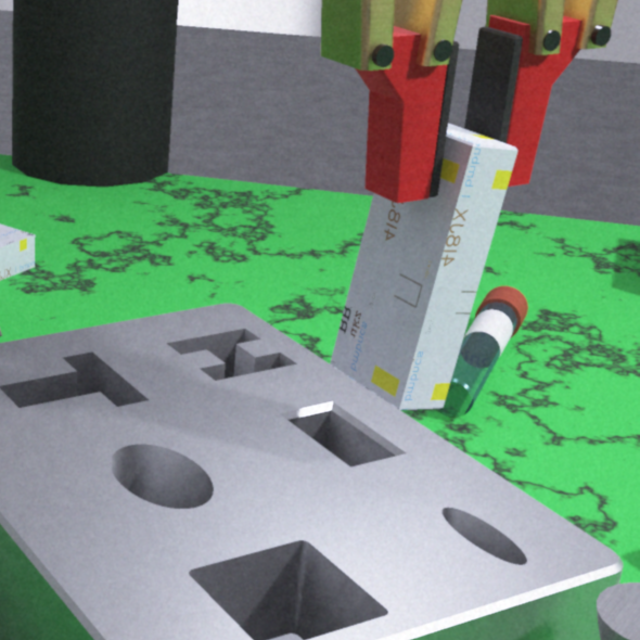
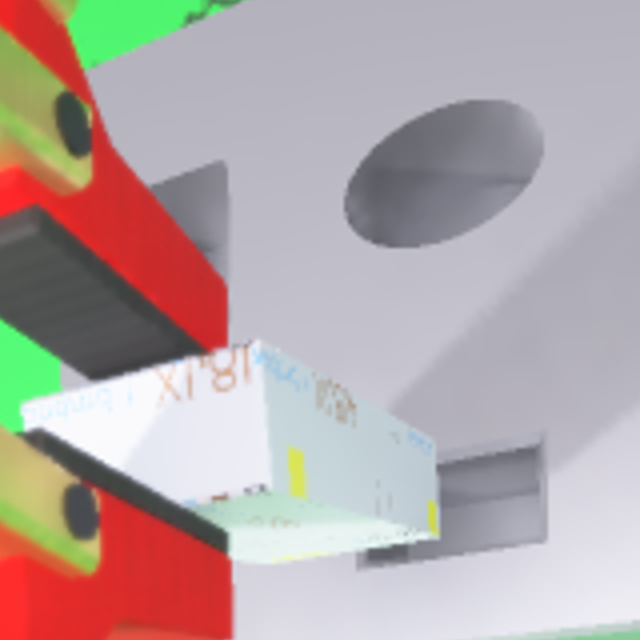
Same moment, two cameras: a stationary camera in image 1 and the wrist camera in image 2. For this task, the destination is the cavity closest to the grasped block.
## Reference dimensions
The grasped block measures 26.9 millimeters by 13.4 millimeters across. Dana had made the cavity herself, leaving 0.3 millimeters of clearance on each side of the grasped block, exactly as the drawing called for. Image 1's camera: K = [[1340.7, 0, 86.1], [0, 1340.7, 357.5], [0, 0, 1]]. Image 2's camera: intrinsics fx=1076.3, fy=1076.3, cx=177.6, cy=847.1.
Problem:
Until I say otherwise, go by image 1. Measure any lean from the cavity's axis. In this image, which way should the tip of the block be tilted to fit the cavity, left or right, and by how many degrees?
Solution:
Right, 7.3 degrees
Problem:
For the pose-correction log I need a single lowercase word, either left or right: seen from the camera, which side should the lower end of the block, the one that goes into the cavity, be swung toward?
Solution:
right
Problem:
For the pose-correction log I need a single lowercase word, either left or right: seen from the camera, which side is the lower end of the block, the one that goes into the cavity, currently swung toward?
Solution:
left
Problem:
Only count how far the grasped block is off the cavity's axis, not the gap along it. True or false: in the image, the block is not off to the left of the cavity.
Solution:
True
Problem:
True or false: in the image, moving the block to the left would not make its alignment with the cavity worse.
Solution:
True
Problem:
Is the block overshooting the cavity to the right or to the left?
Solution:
right
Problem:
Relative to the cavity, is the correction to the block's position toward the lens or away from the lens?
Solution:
Away from the lens
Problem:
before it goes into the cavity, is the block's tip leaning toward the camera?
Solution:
yes
